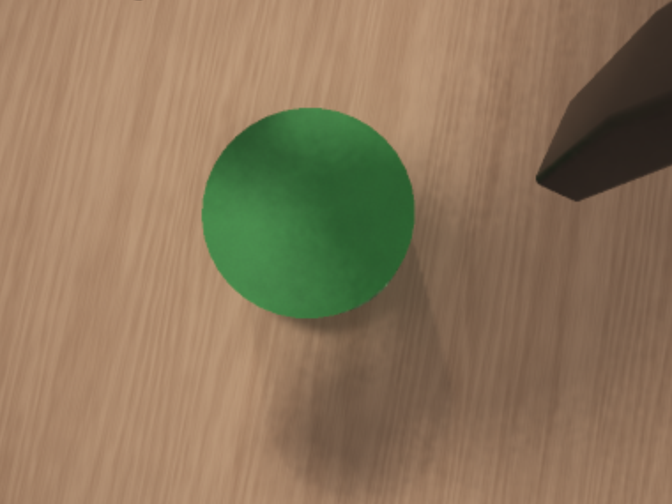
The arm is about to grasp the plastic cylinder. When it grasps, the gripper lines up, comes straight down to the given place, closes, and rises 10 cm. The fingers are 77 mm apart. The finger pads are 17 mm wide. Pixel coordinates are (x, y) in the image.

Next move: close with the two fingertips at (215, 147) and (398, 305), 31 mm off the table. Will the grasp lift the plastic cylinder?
Yes
